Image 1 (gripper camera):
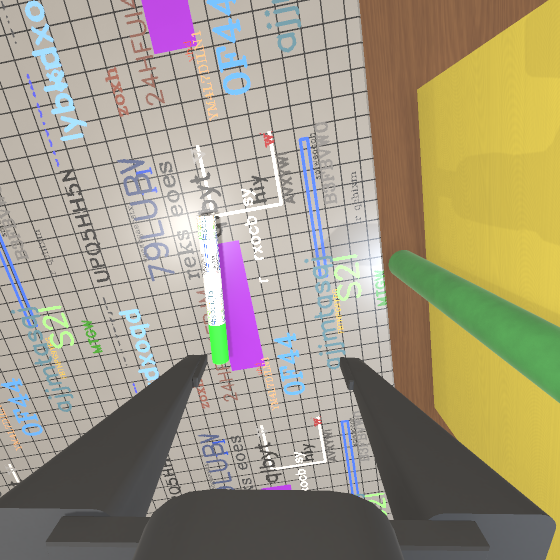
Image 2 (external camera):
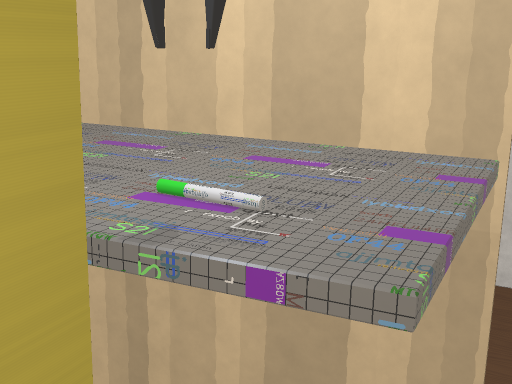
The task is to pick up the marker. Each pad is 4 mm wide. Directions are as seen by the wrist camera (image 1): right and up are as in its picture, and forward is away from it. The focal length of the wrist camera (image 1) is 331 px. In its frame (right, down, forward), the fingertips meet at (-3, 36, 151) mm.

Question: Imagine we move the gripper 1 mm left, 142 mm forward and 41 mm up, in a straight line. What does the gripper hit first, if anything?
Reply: Nothing
